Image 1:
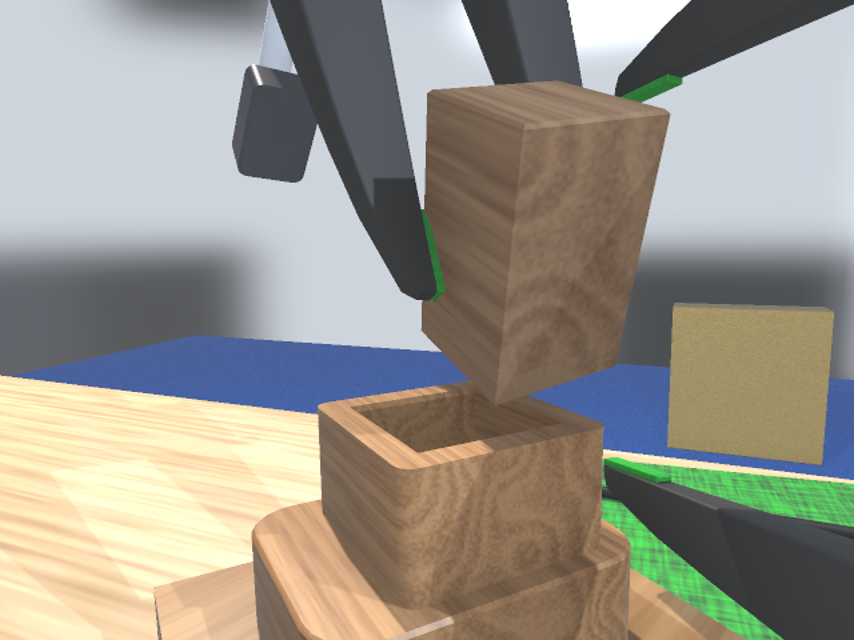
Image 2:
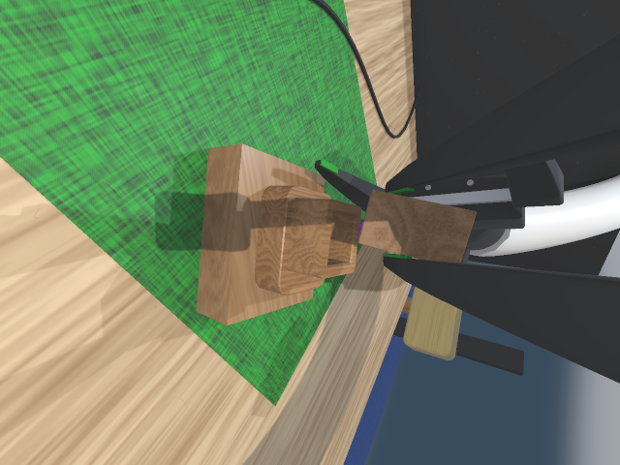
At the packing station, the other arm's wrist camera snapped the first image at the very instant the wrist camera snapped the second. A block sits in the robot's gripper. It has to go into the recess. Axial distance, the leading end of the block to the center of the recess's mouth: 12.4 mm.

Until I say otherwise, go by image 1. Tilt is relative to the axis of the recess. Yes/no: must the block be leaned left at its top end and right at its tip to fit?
yes

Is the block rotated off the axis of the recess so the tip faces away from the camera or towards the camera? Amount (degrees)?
22.1° away

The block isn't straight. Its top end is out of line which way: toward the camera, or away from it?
toward

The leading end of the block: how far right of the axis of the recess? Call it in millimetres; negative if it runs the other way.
13

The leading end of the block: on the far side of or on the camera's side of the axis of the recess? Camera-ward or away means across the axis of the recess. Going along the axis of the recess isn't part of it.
far side

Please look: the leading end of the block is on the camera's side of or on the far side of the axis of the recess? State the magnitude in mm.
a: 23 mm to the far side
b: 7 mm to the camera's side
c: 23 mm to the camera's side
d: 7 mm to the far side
d
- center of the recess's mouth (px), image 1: x=451, y=414
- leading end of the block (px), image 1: x=514, y=350
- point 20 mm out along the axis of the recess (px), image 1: x=450, y=320
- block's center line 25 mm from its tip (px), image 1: x=526, y=244
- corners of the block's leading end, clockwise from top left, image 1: x=425, y=334, x=528, y=307, x=609, y=367, x=495, y=405
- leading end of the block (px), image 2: x=365, y=217
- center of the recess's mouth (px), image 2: x=343, y=239
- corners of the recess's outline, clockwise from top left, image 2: x=333, y=212, x=356, y=216, x=351, y=262, x=328, y=265
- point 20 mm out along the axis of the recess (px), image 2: x=373, y=243
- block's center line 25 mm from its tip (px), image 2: x=408, y=227
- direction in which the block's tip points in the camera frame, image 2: [-0.94, -0.25, 0.23]
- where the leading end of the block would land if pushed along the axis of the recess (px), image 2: x=346, y=215
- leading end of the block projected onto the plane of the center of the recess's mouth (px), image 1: x=513, y=405
